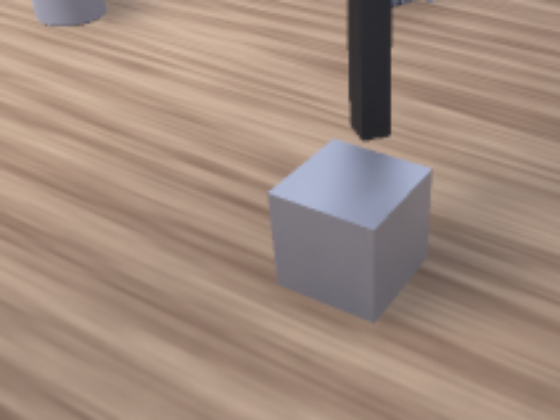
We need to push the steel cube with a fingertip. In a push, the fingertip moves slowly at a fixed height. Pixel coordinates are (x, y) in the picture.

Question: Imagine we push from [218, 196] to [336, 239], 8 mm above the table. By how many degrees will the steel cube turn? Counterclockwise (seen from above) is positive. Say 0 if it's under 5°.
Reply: 0
